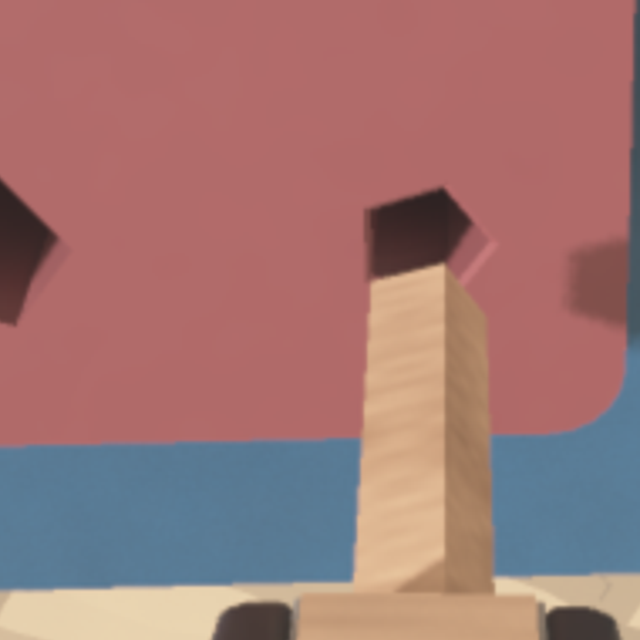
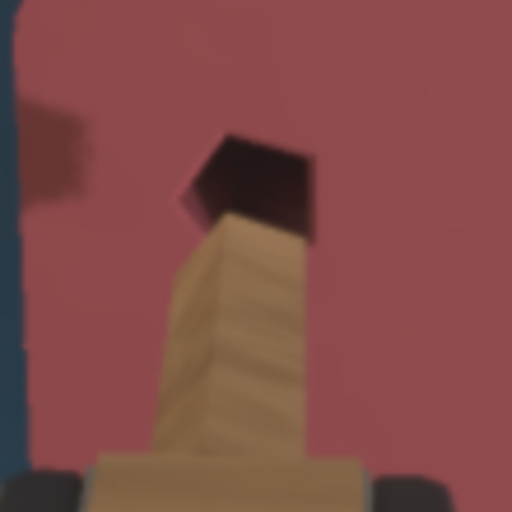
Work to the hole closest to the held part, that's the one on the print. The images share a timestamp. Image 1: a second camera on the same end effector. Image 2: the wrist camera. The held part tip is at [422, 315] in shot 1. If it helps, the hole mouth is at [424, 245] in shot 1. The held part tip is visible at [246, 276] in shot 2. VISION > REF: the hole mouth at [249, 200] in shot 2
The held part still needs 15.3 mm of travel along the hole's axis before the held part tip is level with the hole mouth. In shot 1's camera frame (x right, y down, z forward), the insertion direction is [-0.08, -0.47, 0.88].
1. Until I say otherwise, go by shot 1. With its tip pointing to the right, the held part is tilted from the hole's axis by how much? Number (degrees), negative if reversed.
0

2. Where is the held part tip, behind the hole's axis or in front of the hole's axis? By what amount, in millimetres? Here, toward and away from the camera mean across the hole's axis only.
1.2 mm in front

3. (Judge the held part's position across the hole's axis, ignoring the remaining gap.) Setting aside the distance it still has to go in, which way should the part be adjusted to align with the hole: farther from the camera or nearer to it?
Farther
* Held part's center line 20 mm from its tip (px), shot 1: [420, 437]
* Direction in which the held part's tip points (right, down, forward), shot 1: [-0.09, -0.47, 0.88]
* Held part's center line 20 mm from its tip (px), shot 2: [239, 373]
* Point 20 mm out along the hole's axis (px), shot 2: [246, 283]
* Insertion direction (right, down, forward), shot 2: [-0.09, -0.25, 0.96]
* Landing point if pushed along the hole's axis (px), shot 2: [249, 213]
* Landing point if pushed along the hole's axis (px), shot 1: [425, 234]

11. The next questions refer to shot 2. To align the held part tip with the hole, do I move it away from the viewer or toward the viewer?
Toward
